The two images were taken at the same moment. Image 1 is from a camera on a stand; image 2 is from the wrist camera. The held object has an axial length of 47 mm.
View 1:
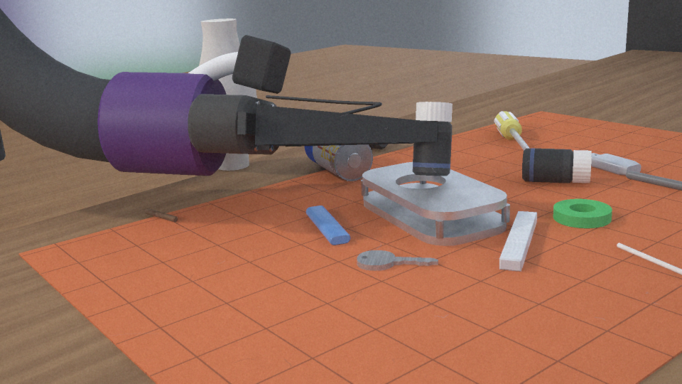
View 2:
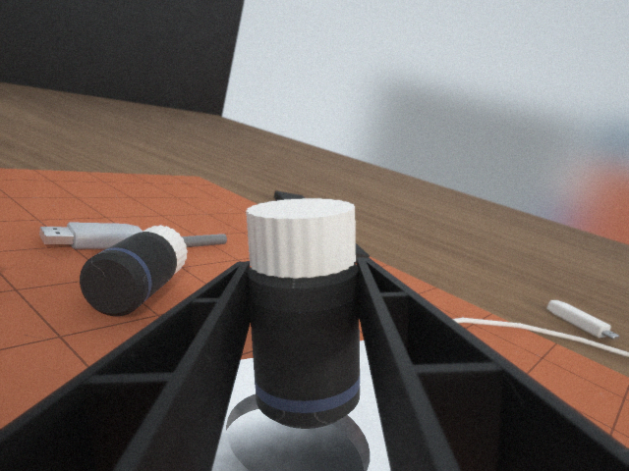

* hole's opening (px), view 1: (420, 180)
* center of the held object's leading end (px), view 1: (431, 175)
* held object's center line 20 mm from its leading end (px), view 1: (432, 144)
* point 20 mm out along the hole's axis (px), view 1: (420, 151)
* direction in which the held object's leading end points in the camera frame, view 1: [-0.04, 1.00, 0.05]
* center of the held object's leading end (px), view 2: (308, 401)
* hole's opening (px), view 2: (299, 435)
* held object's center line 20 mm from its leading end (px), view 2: (305, 323)
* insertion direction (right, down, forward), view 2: [-0.24, 0.94, 0.26]
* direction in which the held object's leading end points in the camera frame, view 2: [0.03, 0.97, 0.23]
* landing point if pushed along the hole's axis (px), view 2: (304, 416)
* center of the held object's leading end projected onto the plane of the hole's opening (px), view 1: (431, 181)

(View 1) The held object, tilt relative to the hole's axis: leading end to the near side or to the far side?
near side

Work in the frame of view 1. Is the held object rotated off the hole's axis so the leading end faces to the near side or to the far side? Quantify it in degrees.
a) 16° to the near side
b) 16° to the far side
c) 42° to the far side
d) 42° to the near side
a

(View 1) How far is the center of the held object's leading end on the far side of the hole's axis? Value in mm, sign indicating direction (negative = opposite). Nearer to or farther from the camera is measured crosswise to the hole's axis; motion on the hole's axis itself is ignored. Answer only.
-1.7

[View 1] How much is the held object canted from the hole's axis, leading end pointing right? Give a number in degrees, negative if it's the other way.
-4
